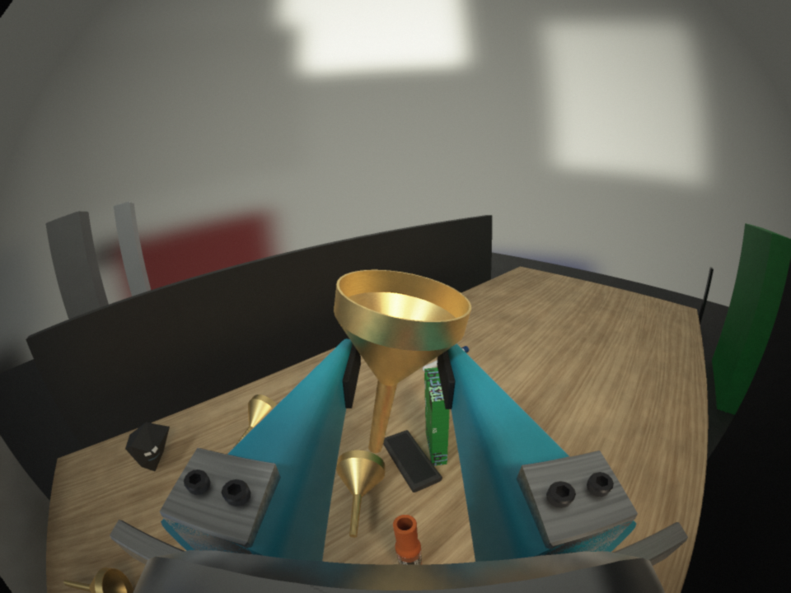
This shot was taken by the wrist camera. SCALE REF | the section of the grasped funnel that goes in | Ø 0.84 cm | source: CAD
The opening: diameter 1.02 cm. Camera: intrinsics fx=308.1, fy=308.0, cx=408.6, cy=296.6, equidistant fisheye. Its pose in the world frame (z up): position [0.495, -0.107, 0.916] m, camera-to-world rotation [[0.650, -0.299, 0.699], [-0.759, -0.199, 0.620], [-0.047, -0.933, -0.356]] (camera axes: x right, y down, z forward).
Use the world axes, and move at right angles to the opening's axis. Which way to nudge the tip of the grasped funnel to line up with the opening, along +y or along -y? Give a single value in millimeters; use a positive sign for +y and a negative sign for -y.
-13
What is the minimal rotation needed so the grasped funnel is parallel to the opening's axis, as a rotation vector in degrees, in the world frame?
[-10, -9, 0]
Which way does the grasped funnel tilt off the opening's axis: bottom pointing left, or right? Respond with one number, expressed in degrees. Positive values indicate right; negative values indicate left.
-13
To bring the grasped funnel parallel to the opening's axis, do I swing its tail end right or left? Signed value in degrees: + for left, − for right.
13
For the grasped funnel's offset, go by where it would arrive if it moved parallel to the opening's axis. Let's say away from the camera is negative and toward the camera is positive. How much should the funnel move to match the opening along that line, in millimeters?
+9 mm
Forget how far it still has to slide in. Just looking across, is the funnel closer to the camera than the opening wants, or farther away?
farther away
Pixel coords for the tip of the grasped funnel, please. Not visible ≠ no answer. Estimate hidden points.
(375, 448)
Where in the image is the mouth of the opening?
(404, 523)
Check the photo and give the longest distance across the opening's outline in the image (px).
16 px
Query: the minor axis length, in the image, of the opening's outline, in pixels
13 px
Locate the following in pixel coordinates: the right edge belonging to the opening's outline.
(412, 522)
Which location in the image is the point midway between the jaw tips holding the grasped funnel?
(399, 351)
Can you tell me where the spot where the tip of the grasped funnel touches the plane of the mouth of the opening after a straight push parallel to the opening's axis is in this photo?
(388, 514)
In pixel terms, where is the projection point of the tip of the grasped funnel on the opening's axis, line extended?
(396, 458)
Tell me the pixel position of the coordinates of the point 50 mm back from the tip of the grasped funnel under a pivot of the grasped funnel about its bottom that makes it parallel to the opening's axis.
(361, 367)
